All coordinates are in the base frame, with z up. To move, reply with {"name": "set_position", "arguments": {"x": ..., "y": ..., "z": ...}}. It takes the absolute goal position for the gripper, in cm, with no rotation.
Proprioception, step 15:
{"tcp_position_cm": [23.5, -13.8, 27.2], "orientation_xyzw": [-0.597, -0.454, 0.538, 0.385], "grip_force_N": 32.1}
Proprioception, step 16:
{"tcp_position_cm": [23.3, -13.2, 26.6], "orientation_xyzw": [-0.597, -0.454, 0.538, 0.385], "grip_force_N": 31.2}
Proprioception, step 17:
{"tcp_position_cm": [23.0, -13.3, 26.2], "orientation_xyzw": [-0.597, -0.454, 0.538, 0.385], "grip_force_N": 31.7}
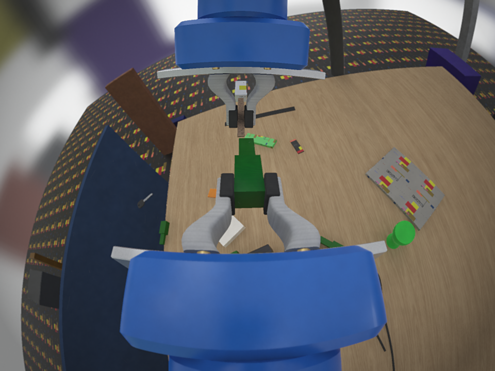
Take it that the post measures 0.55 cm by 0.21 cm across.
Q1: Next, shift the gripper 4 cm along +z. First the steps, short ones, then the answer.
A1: Now at [23.0, -13.3, 26.2]
Move by [0.0, 0.0, 4.0]
x: 23.0 + 0.0 = 23.0
y: -13.3 + 0.0 = -13.3
z: 26.2 + 4.0 = 30.2
Answer: {"name": "set_position", "arguments": {"x": 23.0, "y": -13.3, "z": 30.2}}
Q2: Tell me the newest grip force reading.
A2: 31.7 N
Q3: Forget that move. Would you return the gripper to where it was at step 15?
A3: {"name": "set_position", "arguments": {"x": 23.5, "y": -13.8, "z": 27.2}}
